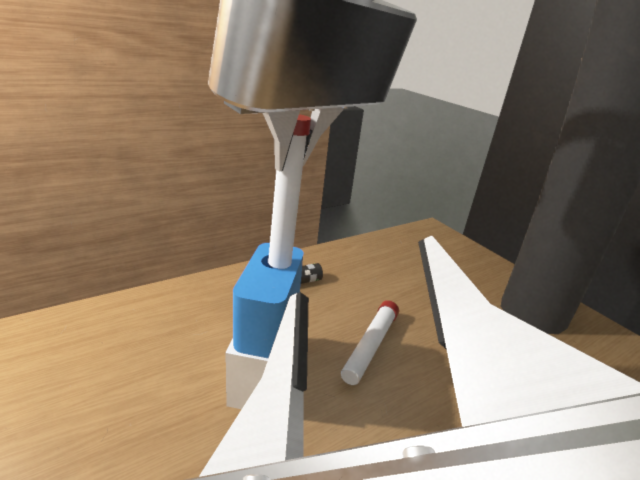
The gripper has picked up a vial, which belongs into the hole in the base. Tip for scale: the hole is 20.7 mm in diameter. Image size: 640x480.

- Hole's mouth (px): (274, 261)
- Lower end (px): (279, 263)
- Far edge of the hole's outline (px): (274, 254)
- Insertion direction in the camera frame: [-0.10, 0.87, 0.49]
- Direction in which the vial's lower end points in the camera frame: [-0.13, 0.88, 0.45]

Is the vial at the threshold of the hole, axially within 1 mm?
Yes
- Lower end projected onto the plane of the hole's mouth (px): (279, 264)

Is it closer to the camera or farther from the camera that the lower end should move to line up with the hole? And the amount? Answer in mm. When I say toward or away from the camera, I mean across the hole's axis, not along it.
Farther, 3.9 mm

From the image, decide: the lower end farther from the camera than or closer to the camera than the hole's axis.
Closer

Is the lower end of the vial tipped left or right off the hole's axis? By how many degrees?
Left, 2.1 deg

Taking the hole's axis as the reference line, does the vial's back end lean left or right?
Right

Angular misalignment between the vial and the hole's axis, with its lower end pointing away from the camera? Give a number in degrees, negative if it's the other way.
-2.3

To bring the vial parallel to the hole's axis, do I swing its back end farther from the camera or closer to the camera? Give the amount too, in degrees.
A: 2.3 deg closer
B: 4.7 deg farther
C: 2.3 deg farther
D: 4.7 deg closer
A

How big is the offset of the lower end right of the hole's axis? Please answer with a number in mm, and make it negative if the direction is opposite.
4.3

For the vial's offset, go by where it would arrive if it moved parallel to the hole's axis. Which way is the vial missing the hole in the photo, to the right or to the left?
It's missing it to the right.
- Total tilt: 3.1 deg
